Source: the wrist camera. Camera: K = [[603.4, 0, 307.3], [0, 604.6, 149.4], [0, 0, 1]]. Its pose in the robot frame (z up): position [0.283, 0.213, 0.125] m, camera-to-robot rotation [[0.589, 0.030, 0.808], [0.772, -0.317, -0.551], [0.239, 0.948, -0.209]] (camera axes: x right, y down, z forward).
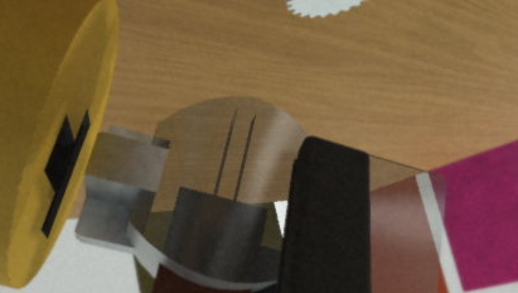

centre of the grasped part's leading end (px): [91, 170]
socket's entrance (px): [63, 162]
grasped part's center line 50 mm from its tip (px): [348, 236]
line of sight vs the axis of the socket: 80°
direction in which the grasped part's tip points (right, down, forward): [-0.94, -0.27, -0.22]
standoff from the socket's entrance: 5.4 mm
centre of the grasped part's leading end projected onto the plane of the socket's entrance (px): [61, 162]

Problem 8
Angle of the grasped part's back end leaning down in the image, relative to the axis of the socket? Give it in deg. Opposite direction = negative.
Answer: -1

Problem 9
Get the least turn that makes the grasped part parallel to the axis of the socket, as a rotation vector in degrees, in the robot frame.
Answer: [0, -2, 2]

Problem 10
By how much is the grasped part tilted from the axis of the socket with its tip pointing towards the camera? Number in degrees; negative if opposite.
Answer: 2

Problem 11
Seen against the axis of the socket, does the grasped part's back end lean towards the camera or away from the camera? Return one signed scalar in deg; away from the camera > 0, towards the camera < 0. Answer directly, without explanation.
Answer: 2

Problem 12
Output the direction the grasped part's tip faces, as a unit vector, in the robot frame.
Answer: [-0.74, -0.51, -0.43]
